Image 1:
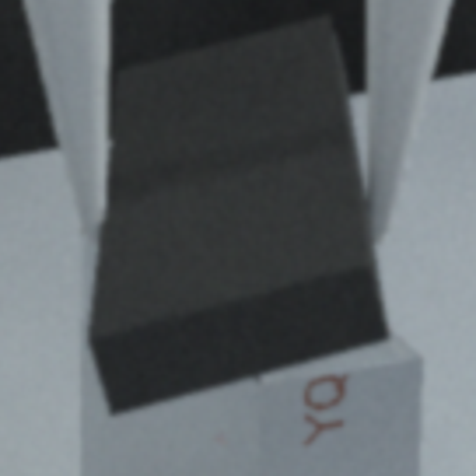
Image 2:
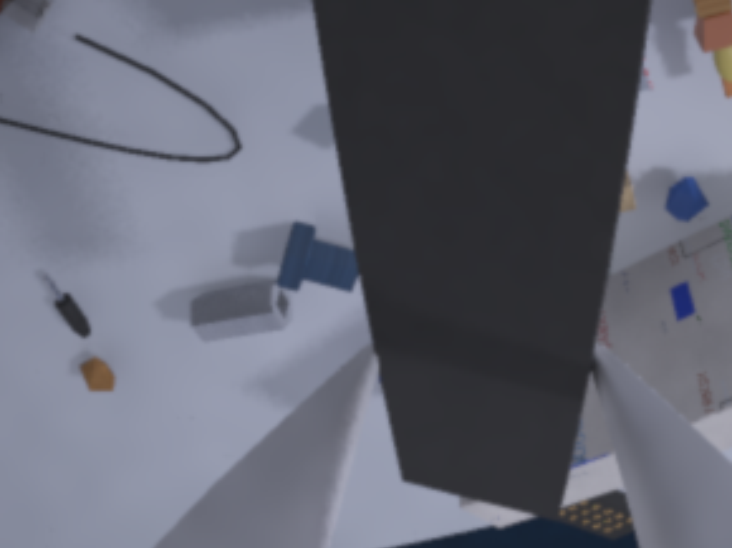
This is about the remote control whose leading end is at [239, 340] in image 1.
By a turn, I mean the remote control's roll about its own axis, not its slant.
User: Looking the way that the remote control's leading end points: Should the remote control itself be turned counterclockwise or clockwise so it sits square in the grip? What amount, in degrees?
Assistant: Counterclockwise, 16°
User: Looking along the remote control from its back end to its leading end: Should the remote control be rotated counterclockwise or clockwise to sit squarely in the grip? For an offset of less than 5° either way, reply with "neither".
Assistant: Counterclockwise
